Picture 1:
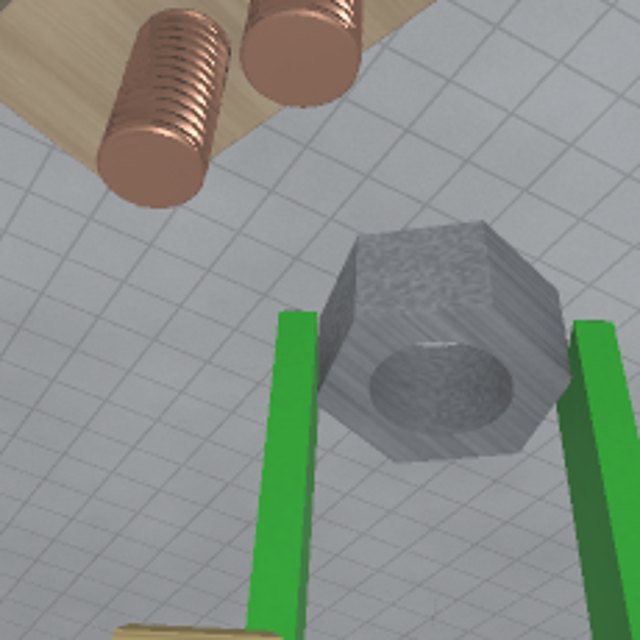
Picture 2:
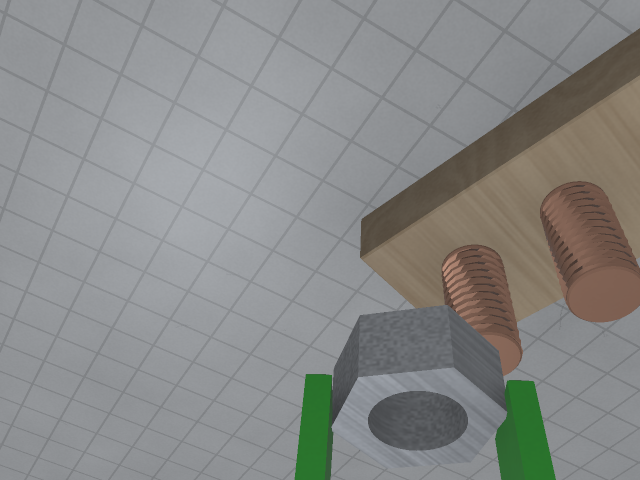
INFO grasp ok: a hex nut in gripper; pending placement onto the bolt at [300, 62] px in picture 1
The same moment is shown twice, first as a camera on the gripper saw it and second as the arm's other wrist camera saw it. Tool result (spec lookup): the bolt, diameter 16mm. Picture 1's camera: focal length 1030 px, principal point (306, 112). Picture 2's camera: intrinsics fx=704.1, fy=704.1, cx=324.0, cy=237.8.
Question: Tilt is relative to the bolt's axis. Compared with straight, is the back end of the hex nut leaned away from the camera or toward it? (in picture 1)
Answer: Toward the camera
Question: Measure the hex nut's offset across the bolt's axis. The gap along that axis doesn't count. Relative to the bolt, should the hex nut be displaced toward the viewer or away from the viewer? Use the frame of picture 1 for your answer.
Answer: Toward the viewer
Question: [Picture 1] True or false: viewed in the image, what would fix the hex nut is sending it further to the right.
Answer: False
